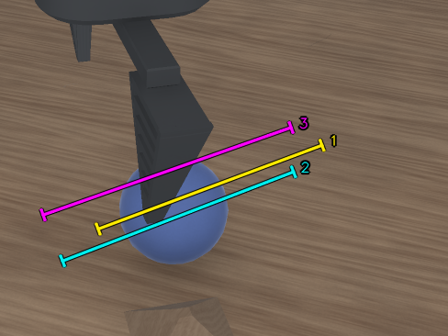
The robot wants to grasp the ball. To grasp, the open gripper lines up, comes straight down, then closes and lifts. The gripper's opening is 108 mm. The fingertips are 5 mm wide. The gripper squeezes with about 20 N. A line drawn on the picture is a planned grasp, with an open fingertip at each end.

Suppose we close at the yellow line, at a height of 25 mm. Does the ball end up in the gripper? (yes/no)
yes
